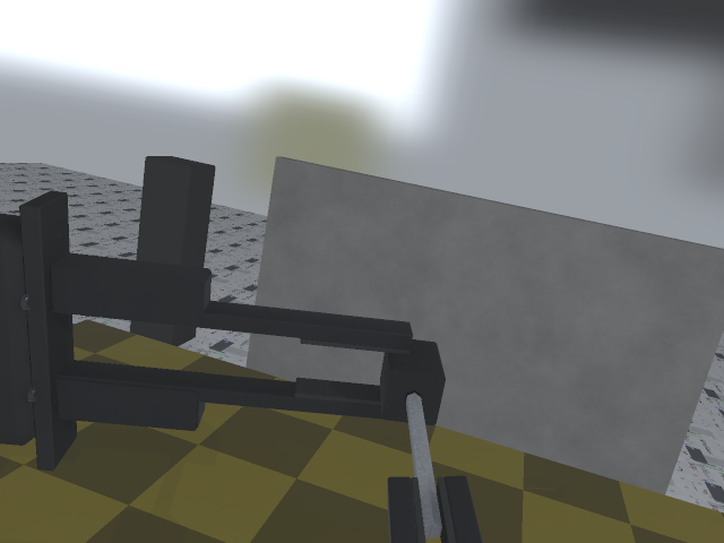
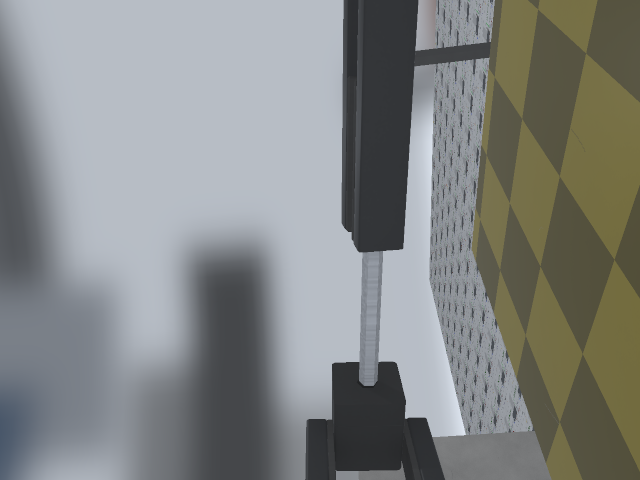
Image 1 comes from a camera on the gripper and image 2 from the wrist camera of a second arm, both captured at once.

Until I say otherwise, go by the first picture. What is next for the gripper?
It's lined up and straight, so guide it straight in.
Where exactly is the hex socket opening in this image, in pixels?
(413, 398)
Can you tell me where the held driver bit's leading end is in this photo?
(413, 399)
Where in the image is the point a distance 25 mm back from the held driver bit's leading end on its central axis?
(420, 446)
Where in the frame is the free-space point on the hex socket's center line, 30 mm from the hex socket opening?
(421, 456)
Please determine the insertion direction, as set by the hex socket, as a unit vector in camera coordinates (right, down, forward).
[0.00, -0.35, 0.94]
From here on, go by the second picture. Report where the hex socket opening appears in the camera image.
(367, 382)
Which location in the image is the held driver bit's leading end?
(368, 381)
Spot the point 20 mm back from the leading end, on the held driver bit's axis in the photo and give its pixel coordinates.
(370, 321)
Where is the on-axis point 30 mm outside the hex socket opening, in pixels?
(370, 288)
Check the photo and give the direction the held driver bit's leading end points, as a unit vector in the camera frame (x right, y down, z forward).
[0.01, 0.92, 0.39]
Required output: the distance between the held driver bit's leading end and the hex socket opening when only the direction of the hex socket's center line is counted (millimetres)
0.2 mm
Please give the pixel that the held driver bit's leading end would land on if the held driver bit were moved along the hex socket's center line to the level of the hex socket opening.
(368, 381)
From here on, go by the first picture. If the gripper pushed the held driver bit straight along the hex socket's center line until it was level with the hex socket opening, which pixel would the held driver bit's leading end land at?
(413, 398)
